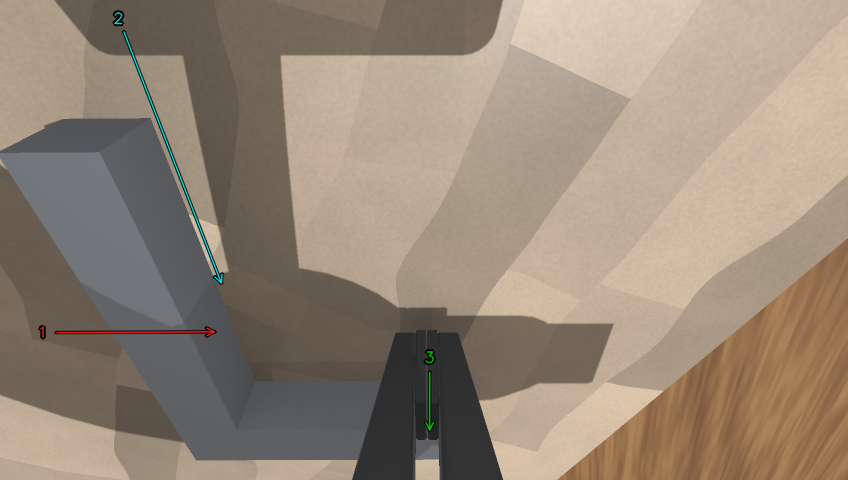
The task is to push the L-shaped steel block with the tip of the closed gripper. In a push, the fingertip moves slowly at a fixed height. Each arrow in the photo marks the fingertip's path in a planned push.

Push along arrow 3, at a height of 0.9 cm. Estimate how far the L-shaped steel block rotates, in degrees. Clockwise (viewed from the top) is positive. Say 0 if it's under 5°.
15
